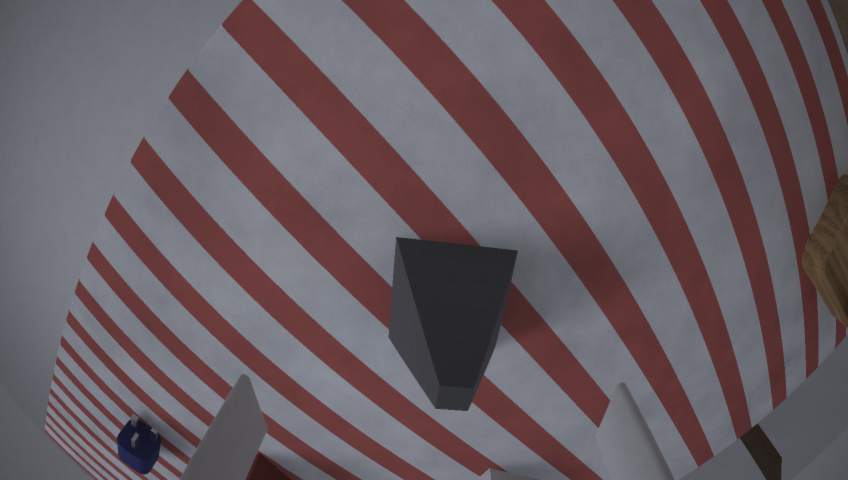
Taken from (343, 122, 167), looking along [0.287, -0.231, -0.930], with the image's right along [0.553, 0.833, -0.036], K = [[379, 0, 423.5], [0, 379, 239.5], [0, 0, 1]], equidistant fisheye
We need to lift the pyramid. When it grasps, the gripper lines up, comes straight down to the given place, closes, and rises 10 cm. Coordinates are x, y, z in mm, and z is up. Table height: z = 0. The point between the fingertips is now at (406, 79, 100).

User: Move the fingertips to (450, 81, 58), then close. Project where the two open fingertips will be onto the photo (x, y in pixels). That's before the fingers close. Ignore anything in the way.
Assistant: (377, 397) and (604, 392)

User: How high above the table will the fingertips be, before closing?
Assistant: 58 mm

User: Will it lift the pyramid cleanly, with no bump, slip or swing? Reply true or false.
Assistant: true

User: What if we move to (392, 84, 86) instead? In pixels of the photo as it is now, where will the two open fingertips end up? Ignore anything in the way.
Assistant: (254, 333) and (590, 342)

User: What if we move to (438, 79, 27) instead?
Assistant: (368, 335) and (572, 336)

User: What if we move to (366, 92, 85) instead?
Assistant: (212, 248) and (580, 256)

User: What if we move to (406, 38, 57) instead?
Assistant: (237, 360) and (467, 376)
